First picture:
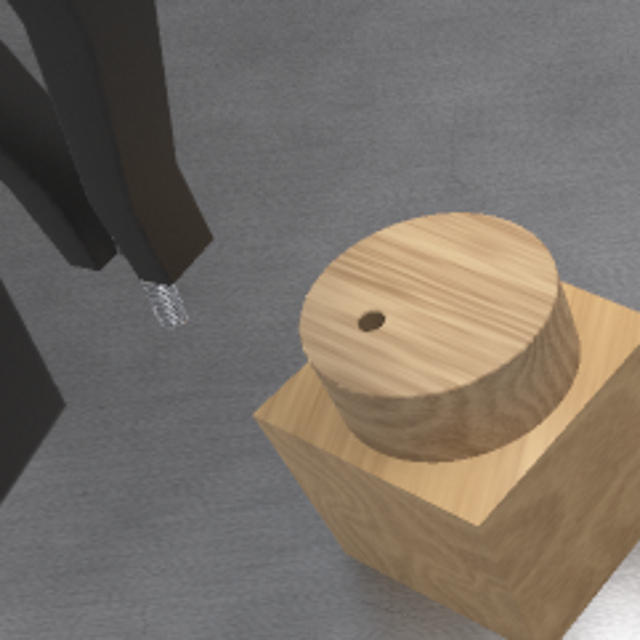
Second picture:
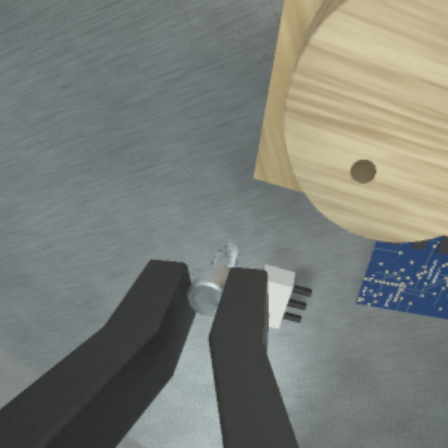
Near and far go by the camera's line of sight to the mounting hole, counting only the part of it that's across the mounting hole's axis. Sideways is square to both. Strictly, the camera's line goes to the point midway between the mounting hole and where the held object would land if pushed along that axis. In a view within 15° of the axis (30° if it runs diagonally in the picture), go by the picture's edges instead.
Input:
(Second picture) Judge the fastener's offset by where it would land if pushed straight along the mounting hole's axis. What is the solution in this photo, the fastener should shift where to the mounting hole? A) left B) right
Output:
B
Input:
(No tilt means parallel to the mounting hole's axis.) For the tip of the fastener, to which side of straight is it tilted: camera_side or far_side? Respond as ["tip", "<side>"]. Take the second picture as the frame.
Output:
["tip", "far_side"]
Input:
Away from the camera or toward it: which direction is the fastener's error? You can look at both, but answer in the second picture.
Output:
Away from the camera.
